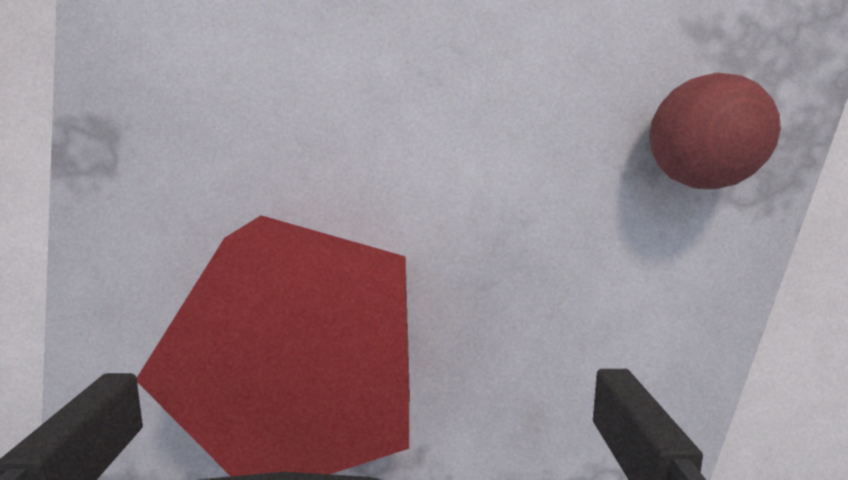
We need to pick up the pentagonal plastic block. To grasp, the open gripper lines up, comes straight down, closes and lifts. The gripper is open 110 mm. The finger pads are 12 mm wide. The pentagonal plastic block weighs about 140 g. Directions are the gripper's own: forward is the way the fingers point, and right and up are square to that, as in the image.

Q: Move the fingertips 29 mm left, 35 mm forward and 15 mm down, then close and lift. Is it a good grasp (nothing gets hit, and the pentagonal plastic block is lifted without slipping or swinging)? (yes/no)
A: yes
